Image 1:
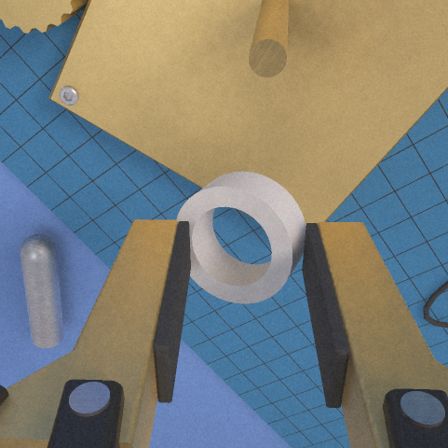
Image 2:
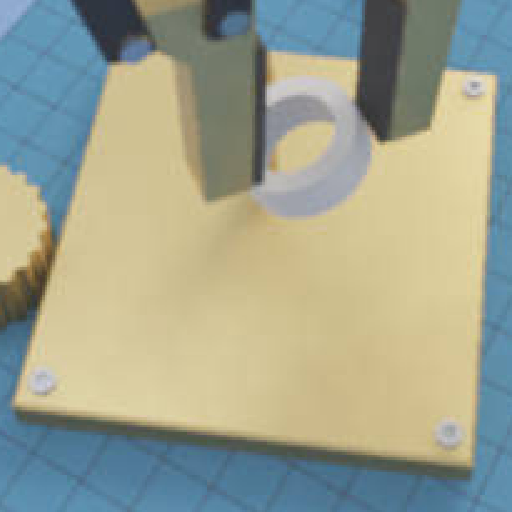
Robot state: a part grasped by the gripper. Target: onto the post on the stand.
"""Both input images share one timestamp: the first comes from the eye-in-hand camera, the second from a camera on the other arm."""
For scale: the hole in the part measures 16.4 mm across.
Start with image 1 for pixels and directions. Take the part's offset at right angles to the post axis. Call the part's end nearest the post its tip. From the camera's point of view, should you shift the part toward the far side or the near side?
The near side
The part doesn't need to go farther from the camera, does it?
No, it doesn't.
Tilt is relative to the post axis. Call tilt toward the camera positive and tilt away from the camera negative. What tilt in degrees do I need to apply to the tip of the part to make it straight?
+8°
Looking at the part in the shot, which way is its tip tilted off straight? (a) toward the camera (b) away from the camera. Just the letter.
b
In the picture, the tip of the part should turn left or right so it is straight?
left
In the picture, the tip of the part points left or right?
right
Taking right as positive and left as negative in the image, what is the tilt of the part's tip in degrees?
18°
